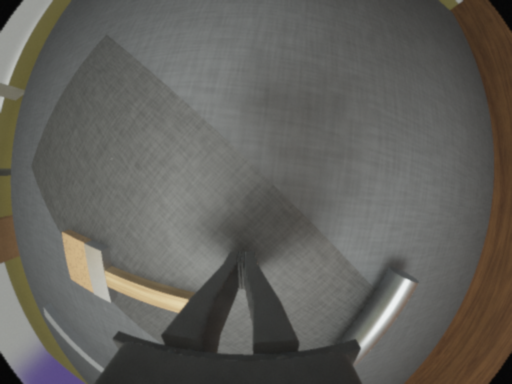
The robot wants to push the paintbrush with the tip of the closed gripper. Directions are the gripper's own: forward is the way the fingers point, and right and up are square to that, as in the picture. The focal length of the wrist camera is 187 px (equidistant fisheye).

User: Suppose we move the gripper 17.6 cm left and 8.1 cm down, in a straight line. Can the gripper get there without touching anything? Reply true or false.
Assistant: false

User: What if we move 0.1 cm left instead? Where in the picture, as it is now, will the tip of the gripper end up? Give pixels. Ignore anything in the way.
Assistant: (240, 265)
